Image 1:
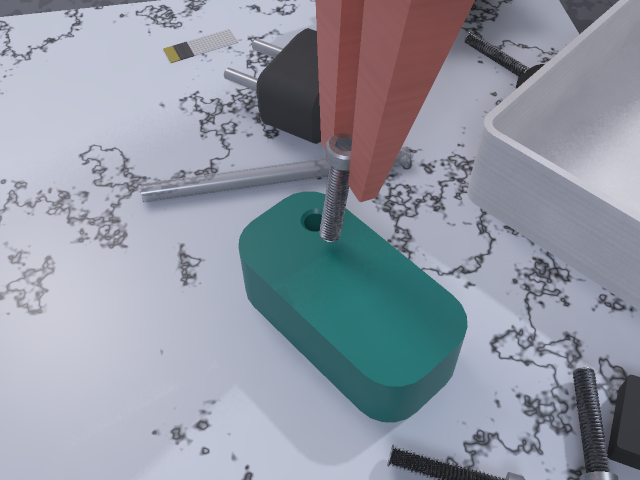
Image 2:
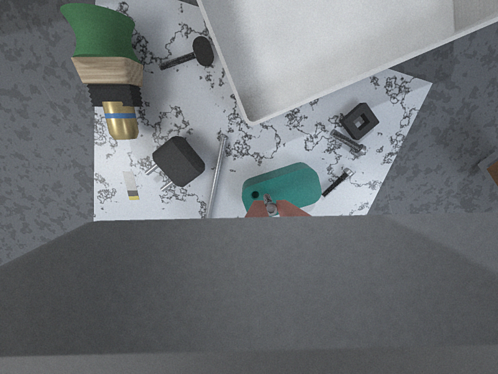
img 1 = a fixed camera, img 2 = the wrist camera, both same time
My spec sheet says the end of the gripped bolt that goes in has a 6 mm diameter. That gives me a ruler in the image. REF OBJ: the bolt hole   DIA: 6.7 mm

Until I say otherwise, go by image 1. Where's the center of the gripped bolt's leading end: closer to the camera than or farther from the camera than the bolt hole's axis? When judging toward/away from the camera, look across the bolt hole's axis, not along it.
closer

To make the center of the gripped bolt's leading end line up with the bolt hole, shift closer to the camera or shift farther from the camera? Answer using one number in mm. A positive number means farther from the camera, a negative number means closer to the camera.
8.5

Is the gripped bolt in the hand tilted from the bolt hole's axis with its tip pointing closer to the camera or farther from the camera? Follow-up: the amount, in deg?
closer, 3°

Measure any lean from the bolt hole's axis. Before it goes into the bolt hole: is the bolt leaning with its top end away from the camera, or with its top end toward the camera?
away

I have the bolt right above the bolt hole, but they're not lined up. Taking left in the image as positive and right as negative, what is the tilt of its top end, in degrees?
-6°

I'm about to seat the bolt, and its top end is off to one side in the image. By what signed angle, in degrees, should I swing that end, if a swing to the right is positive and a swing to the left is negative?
-6°
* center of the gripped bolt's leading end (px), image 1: (329, 234)
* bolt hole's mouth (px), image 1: (315, 220)
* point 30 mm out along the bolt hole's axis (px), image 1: (314, 148)
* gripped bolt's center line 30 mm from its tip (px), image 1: (343, 156)
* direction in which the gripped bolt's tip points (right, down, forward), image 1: [-0.10, 0.63, 0.77]
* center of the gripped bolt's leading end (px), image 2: (266, 196)
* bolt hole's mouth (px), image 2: (255, 195)
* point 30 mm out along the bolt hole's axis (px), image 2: (257, 210)
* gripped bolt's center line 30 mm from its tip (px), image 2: (270, 208)
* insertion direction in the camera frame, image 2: [-0.02, -0.33, 0.94]
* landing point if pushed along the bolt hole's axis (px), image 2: (266, 194)
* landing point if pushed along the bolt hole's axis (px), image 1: (329, 243)
